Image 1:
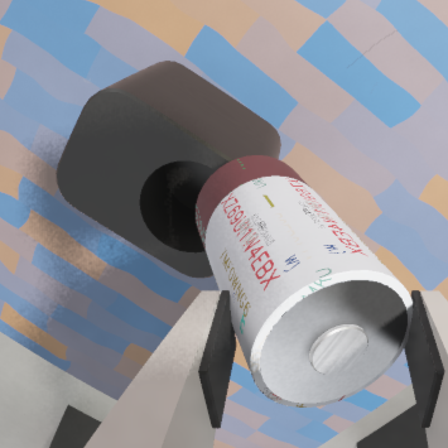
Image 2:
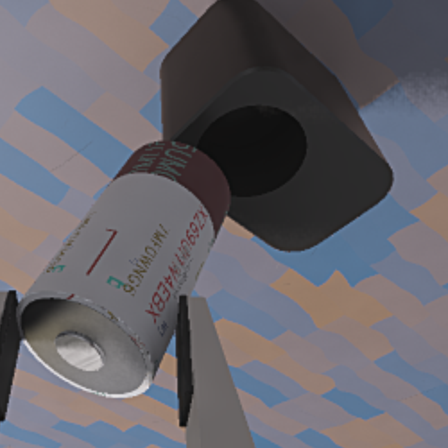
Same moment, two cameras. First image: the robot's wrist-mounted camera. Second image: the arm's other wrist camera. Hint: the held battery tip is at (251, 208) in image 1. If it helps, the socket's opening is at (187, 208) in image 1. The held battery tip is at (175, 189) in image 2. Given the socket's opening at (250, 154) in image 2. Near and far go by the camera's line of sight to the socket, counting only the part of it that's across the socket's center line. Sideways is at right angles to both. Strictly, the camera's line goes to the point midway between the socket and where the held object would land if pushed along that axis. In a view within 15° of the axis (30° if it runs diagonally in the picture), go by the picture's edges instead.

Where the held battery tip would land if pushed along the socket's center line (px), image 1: (256, 192)
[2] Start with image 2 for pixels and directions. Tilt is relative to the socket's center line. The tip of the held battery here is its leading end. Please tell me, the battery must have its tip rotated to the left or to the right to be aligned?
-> To the left.
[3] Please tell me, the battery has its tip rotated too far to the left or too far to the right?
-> Too far to the right.
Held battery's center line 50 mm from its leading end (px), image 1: (315, 312)
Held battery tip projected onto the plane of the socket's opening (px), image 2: (174, 166)
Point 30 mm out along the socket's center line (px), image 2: (267, 218)
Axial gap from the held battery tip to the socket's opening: 0.0119 m
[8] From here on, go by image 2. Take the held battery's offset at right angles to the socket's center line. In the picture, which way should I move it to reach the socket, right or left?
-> right
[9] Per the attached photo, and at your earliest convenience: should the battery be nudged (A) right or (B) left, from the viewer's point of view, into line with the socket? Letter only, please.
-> A
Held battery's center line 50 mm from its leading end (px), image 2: (103, 311)
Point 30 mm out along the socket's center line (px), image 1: (161, 258)
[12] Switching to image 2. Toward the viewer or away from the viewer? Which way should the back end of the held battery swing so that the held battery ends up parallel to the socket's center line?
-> Away
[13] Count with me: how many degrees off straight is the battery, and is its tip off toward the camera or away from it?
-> 6 degrees, away from the camera.
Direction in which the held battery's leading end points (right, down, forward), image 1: [-0.37, -0.56, 0.74]
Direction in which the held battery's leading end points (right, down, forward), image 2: [0.39, -0.59, 0.71]
